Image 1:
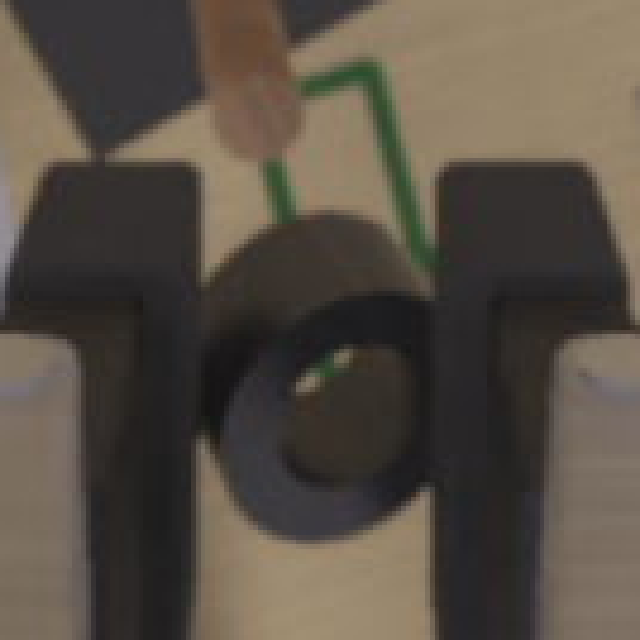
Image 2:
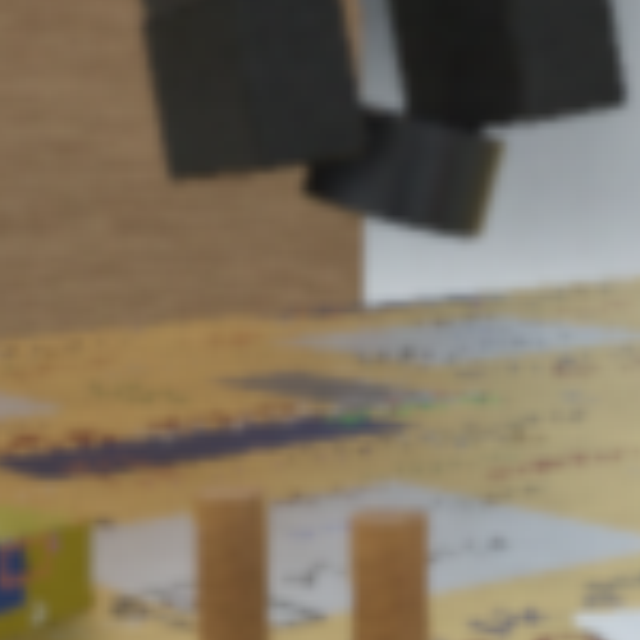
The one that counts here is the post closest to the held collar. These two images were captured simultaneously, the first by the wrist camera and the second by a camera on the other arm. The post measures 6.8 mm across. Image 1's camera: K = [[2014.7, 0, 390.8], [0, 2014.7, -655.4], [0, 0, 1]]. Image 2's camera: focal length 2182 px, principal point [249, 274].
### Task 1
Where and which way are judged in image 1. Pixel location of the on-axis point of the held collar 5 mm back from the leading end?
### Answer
[328, 379]

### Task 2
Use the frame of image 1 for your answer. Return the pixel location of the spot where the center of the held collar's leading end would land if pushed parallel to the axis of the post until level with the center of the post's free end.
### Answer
[258, 140]

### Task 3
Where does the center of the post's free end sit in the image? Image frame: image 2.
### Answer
[388, 515]

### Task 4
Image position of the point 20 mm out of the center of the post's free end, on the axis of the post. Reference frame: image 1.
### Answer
[289, 254]

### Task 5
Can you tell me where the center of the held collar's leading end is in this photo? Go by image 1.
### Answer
[299, 327]

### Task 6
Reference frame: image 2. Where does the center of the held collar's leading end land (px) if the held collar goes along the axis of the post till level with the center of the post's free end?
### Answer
[396, 519]

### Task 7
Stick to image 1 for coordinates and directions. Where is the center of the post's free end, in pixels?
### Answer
[259, 118]

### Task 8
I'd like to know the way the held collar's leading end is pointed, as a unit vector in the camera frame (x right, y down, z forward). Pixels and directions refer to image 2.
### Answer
[-0.24, 0.96, 0.12]

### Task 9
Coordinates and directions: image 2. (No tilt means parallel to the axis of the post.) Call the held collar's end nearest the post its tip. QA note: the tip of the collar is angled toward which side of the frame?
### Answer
Left

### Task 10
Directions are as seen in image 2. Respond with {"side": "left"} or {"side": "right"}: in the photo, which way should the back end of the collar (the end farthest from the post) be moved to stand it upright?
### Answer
{"side": "left"}

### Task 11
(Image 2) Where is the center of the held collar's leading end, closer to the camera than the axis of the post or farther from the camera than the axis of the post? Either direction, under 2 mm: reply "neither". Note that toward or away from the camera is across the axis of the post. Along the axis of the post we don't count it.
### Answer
neither

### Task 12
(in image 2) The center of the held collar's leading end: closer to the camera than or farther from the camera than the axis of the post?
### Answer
closer

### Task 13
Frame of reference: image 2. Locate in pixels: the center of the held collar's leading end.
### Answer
[390, 216]

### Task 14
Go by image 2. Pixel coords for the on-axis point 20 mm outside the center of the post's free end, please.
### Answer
[383, 282]

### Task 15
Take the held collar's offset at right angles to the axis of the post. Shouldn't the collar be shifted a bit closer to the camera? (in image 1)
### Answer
Yes

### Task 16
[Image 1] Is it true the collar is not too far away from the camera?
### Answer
No
